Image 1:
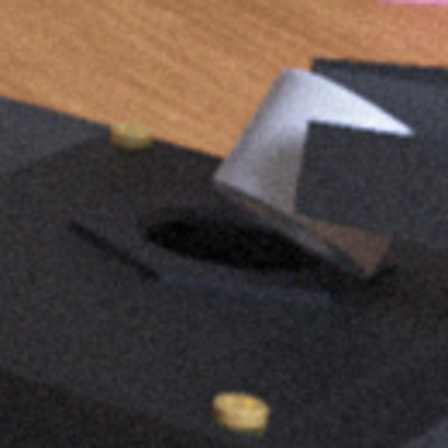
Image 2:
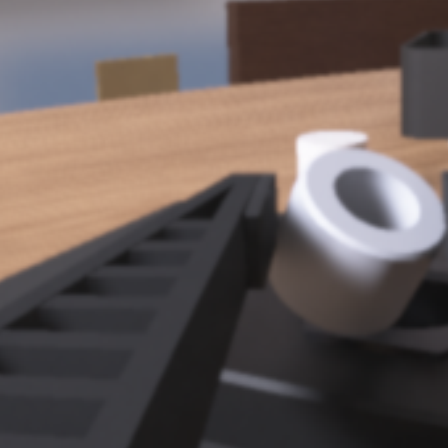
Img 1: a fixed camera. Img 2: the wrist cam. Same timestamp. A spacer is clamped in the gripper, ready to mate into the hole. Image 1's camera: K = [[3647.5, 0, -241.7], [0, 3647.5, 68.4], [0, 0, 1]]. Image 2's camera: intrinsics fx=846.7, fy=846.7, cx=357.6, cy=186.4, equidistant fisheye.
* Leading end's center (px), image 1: (289, 228)
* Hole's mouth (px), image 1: (234, 238)
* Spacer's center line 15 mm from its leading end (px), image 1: (349, 132)
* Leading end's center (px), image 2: (337, 277)
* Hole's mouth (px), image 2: (413, 296)
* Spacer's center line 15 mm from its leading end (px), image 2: (369, 211)
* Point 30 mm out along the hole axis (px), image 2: (414, 126)
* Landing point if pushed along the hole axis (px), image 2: (337, 313)
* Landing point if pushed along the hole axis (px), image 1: (282, 274)
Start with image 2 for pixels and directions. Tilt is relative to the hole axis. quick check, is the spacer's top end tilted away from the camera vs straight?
no
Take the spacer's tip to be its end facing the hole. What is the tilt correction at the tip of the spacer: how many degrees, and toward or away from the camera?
24° toward the camera
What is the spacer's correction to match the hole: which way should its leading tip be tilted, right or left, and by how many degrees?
Right, 22 degrees
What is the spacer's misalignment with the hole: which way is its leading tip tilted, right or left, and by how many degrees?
Left, 22 degrees
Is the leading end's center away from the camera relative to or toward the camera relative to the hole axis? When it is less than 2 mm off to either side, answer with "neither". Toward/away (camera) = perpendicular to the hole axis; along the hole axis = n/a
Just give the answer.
Toward
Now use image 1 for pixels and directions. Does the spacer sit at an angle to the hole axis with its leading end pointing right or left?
Left
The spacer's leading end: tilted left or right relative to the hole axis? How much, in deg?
Left, 22°
